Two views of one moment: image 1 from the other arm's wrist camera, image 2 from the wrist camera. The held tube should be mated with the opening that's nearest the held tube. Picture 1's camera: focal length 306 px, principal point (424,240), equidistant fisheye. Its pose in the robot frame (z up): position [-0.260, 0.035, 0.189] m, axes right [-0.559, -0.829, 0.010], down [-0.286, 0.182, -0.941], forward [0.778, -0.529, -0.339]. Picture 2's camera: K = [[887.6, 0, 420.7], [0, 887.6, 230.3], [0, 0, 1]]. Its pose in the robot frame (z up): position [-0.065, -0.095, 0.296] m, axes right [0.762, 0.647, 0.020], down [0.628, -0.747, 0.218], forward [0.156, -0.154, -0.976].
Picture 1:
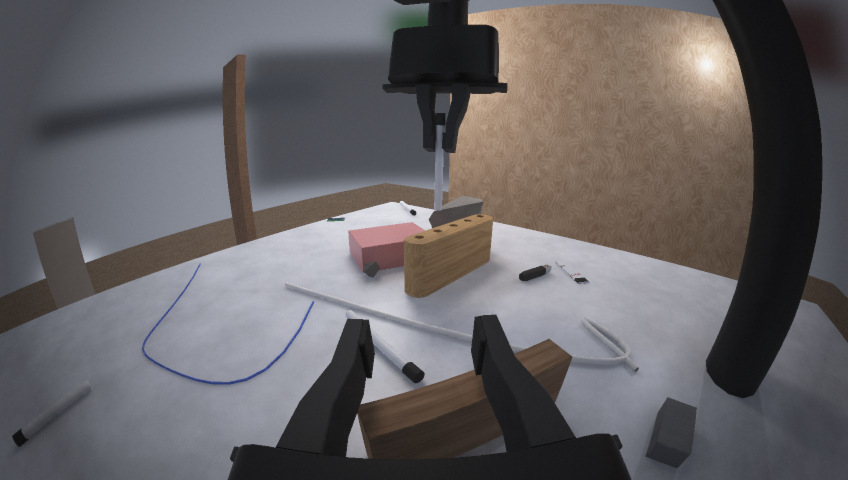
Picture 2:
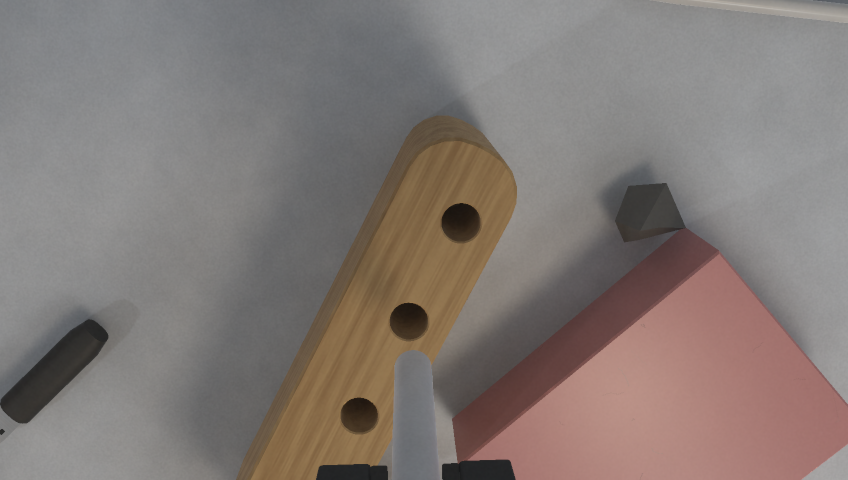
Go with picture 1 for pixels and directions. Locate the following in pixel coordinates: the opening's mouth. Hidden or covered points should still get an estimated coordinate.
(437,230)

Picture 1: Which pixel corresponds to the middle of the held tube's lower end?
(437,209)

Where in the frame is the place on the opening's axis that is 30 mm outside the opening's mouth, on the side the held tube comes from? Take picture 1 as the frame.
(438,202)

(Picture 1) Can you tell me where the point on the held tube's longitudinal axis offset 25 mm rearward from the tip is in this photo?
(438,185)

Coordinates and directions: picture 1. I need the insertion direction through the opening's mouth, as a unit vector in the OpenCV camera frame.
[-0.01, 0.94, 0.34]

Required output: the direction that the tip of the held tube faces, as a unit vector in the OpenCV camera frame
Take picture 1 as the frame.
[-0.02, 0.95, 0.32]

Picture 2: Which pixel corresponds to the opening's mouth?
(408,321)

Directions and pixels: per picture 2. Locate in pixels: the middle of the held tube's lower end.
(413,365)

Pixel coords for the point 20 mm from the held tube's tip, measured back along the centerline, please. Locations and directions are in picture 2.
(413,404)

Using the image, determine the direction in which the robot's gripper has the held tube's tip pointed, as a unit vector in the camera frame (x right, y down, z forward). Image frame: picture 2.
[-0.02, -0.24, 0.97]

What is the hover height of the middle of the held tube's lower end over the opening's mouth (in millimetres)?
21.8

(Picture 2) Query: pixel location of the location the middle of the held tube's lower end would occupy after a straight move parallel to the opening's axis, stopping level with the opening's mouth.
(412,332)

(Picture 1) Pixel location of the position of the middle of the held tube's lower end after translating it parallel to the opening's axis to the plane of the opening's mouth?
(437,229)

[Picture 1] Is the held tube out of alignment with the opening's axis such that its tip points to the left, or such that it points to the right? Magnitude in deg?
0.4° left

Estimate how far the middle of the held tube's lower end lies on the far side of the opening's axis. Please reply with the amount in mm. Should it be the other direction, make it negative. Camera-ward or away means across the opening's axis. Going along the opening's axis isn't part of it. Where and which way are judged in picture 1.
2.9

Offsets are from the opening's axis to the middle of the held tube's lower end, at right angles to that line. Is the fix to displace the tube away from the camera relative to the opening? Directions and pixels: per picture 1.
No

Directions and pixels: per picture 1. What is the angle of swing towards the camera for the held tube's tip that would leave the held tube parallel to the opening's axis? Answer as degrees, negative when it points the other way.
-0.9

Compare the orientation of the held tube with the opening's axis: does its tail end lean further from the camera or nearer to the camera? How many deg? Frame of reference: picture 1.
0.9° further
